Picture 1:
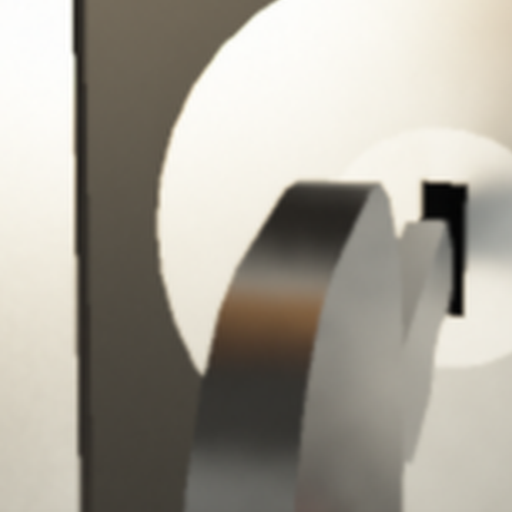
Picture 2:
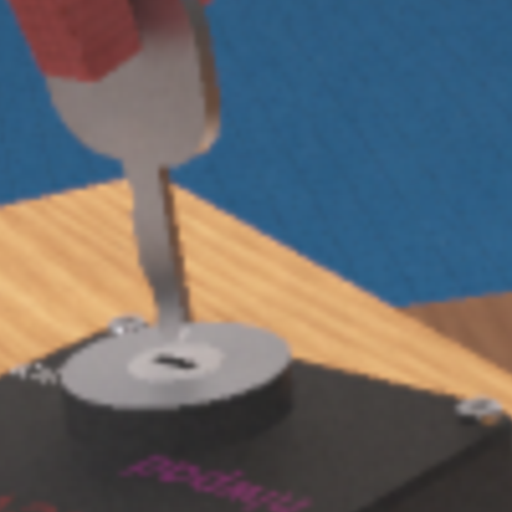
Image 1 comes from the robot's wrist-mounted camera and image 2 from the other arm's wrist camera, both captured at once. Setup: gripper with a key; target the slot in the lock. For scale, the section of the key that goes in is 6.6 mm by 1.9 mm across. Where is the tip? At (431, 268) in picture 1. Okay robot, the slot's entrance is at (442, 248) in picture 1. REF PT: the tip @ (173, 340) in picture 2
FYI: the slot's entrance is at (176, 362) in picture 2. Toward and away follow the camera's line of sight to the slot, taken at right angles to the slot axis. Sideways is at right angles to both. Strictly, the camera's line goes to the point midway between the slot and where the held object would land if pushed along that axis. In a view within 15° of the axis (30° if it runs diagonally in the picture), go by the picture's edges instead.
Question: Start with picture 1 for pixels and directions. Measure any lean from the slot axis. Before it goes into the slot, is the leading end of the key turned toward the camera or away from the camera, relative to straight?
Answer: away

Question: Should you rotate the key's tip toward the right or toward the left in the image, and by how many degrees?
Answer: Toward the right, 4°

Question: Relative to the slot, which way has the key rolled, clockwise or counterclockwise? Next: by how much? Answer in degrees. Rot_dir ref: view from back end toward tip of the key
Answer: counterclockwise, 1 degree
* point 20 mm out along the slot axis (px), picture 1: (357, 388)
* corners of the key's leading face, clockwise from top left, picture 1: (412, 248), (451, 250), (451, 288), (412, 287)
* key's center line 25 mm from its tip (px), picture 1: (367, 462)
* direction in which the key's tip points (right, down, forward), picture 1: [0.16, -0.21, 0.97]
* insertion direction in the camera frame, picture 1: [0.24, -0.21, 0.95]
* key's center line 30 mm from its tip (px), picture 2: (137, 126)
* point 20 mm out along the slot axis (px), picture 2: (160, 217)
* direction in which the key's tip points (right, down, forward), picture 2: [0.10, 0.93, 0.36]
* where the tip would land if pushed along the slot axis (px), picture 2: (175, 362)
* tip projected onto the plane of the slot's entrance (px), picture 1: (443, 250)

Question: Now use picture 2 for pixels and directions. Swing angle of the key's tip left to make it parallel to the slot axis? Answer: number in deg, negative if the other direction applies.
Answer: +3
